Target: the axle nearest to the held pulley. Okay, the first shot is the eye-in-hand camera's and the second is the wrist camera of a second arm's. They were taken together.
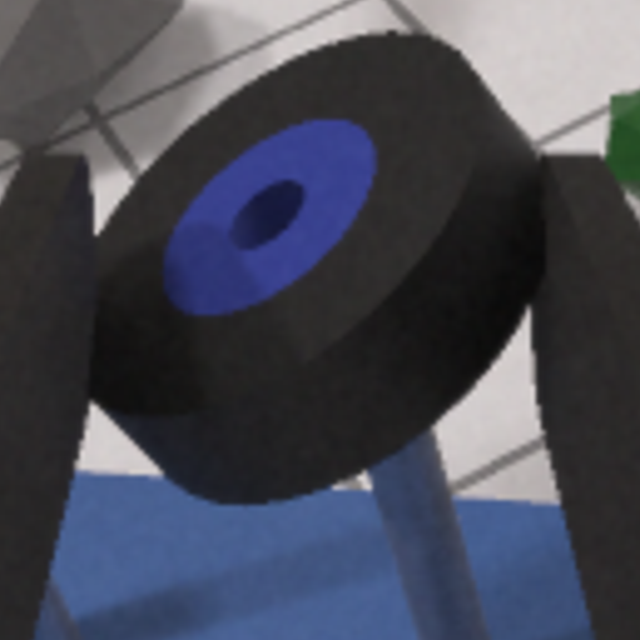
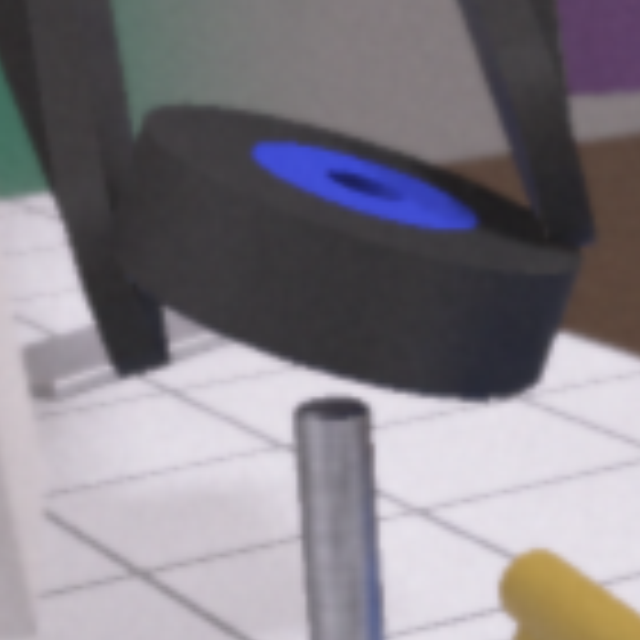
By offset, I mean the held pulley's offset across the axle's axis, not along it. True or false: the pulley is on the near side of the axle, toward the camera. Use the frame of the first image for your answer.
True

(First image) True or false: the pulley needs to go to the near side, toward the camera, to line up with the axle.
False

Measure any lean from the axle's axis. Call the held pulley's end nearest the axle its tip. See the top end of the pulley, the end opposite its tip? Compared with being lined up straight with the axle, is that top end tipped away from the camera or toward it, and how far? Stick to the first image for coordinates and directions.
Away from the camera, 7 degrees.

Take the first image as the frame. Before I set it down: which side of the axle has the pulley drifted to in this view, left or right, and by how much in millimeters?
Left, 0.9 millimeters

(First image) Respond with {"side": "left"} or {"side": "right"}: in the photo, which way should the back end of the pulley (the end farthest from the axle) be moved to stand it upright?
{"side": "right"}

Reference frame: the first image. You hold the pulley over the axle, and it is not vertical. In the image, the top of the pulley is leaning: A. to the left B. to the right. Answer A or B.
A
